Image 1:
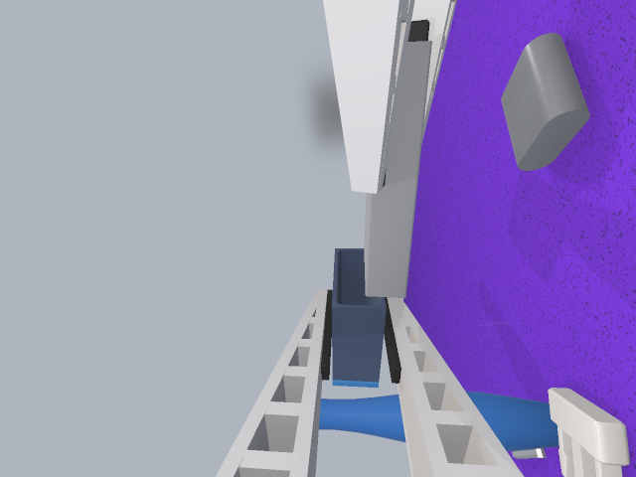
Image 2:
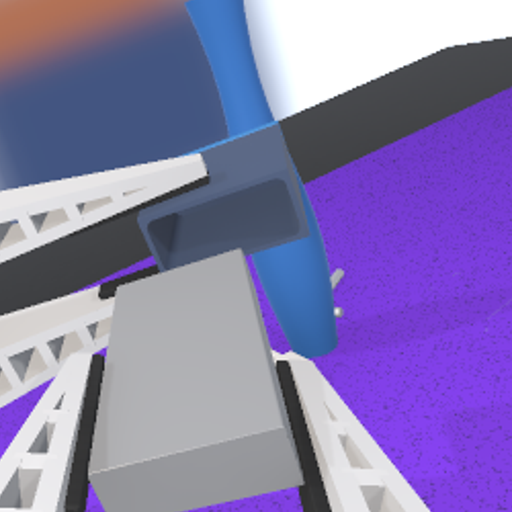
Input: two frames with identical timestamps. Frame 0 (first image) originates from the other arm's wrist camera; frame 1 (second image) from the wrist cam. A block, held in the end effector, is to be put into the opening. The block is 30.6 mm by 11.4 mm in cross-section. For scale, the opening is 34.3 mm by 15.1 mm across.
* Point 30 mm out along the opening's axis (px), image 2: [219, 290]
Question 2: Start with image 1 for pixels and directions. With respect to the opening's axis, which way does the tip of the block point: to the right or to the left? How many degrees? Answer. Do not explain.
0.8° right
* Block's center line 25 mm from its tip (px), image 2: [187, 345]
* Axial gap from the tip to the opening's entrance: 10.1 mm
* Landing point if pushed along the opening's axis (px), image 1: [380, 294]
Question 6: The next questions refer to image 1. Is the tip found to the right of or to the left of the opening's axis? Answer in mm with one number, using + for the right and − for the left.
8.6
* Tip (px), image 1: [382, 270]
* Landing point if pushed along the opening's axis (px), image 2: [187, 268]
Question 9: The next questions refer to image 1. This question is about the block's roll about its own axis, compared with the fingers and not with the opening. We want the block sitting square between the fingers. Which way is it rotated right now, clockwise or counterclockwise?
Right now it's rotated counterclockwise, by 20.6°.
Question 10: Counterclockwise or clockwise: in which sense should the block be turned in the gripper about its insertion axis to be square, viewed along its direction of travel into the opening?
Clockwise
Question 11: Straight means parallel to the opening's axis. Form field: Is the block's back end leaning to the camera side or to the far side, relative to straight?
The back end leans 5.5° to the far side.
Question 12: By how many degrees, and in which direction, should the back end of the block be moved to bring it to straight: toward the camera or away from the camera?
5.5°, toward the camera
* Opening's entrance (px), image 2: [221, 227]
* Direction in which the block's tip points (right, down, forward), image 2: [0.09, -0.43, 0.90]
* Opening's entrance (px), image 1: [357, 274]
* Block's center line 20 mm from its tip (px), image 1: [385, 212]
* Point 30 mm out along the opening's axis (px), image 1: [359, 200]
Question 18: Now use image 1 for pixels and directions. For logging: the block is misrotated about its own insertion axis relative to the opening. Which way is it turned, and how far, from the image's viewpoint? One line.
clockwise 2.3 degrees
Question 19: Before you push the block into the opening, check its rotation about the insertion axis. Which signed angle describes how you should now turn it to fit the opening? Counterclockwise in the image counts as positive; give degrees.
+2.3°
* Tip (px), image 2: [185, 288]
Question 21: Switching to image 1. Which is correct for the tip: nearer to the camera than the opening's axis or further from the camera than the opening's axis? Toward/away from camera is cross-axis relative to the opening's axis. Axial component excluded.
Nearer
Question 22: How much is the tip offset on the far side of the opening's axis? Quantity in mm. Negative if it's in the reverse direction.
-10.7
